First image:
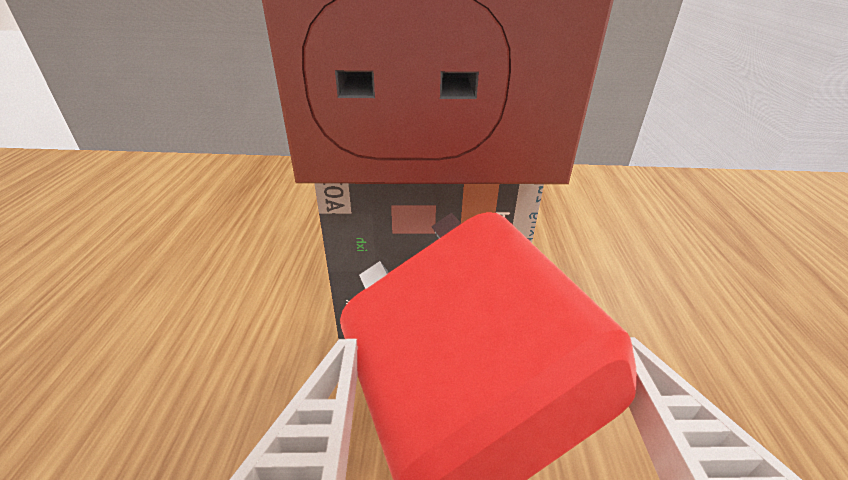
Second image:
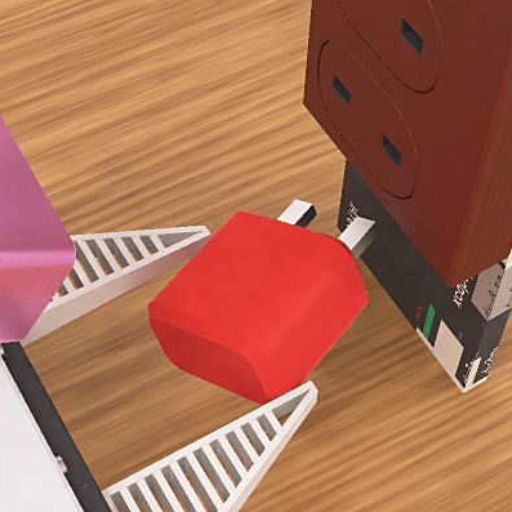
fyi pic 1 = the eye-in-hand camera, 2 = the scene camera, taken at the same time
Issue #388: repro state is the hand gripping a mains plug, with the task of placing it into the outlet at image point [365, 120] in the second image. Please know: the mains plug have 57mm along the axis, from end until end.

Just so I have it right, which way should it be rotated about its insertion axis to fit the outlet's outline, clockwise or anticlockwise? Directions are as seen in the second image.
Clockwise
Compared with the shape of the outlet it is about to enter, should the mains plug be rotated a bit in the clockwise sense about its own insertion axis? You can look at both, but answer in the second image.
Yes
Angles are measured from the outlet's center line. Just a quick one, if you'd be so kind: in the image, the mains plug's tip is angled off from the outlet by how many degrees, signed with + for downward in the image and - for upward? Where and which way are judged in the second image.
-18°
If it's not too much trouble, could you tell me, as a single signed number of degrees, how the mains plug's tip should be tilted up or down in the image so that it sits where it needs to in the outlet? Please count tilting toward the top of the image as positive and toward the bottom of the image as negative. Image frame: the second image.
-18°
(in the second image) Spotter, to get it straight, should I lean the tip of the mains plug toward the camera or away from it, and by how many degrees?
Toward the camera, 11°
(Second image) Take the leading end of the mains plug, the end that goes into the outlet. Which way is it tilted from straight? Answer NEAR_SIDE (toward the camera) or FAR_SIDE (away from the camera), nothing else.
FAR_SIDE
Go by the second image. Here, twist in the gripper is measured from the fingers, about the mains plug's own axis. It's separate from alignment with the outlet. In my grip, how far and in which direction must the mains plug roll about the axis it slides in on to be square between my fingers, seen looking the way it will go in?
27° clockwise
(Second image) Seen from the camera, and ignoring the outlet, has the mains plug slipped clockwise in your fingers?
No
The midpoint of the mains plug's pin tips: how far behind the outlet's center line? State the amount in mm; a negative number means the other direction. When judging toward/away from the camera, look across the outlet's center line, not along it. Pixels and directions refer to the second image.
34.9
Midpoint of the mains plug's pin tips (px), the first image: (408,247)
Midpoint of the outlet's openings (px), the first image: (407,84)
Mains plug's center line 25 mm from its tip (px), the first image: (449,311)
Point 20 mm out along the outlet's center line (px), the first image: (406,118)
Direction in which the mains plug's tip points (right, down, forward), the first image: [-0.38, -0.53, 0.76]
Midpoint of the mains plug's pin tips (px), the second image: (337,214)
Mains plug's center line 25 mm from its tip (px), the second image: (283,275)
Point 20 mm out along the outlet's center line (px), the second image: (298,153)
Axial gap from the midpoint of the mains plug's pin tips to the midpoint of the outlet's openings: 4.9 mm
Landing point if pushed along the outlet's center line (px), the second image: (352,206)
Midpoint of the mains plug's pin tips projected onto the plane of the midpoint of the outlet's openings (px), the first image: (408,236)
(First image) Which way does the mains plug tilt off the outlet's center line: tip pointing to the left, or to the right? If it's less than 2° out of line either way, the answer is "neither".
Left
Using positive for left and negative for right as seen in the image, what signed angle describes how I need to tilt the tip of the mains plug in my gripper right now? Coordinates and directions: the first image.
-21°
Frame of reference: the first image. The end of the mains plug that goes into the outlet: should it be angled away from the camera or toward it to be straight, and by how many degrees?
Toward the camera, 2°
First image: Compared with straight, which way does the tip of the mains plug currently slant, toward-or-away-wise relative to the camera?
Away from the camera
